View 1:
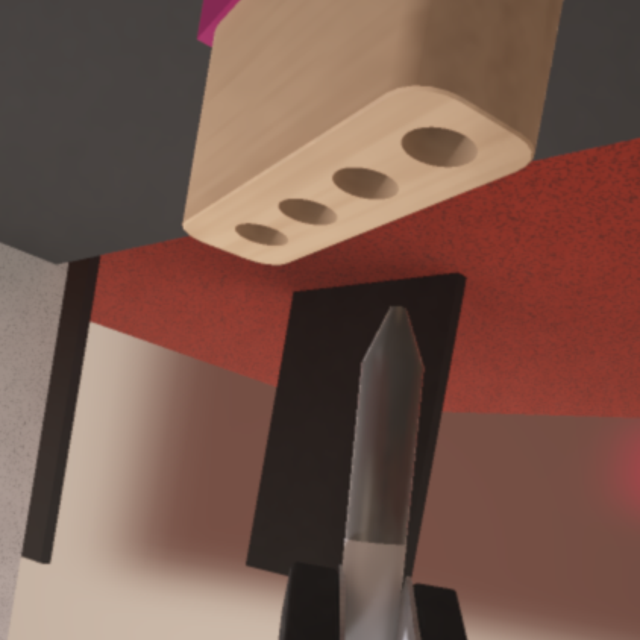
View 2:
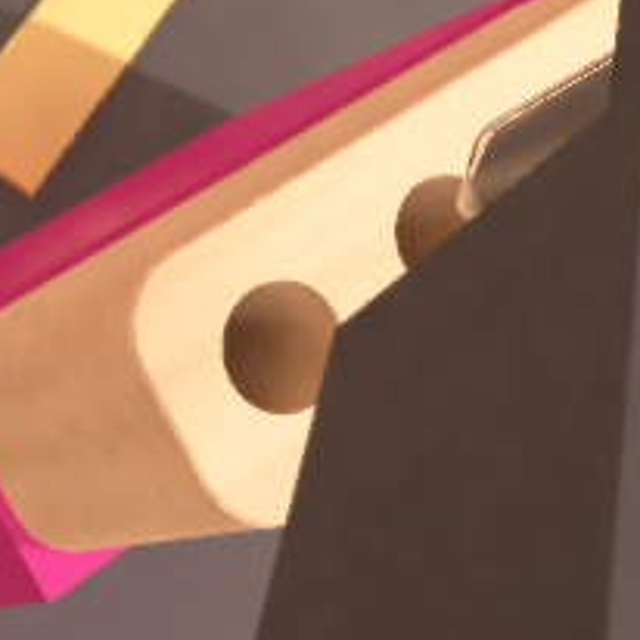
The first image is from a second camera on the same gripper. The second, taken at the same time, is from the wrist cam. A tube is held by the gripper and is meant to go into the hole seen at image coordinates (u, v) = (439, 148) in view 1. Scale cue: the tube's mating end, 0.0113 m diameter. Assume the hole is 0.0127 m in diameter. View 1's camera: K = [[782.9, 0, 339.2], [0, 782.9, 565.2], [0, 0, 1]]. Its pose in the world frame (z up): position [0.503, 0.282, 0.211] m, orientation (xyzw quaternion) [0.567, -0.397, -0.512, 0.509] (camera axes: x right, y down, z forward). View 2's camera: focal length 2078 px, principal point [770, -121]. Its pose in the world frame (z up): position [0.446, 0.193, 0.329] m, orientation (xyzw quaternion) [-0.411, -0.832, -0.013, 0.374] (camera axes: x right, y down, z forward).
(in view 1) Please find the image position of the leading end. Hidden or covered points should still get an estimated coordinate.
[398, 308]
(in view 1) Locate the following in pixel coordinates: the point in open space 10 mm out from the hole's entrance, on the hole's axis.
[428, 209]
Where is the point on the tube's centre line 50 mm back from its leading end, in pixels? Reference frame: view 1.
[371, 583]
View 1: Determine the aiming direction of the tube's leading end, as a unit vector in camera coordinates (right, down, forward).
[0.09, -0.99, -0.10]
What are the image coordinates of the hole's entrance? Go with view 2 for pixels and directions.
[284, 346]
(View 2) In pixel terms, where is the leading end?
[471, 204]
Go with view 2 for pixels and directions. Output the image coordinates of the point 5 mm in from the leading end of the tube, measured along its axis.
[498, 190]
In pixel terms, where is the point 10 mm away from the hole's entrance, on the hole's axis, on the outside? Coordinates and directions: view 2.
[335, 333]
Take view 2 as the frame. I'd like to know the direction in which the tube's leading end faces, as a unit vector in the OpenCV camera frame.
[-0.58, 0.37, 0.72]
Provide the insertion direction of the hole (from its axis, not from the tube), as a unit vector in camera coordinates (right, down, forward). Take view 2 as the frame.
[-0.63, 0.28, 0.72]
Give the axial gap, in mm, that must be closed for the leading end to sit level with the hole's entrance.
23.3 mm
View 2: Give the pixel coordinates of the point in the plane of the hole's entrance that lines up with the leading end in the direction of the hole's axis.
[345, 245]
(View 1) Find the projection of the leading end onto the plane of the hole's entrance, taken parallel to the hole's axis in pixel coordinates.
[421, 178]
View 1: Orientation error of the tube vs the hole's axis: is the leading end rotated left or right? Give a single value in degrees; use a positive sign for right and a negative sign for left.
-5
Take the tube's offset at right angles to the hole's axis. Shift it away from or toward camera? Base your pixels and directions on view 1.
Toward
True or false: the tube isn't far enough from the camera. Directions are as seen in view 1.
False
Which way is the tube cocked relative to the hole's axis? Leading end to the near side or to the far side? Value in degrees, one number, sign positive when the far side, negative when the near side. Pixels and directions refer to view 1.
-3
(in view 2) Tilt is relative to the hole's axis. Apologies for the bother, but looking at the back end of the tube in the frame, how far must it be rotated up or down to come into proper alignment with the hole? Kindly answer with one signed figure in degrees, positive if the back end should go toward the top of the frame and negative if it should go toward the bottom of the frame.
-6°
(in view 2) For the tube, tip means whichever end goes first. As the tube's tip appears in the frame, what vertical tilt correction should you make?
Tip tilted up
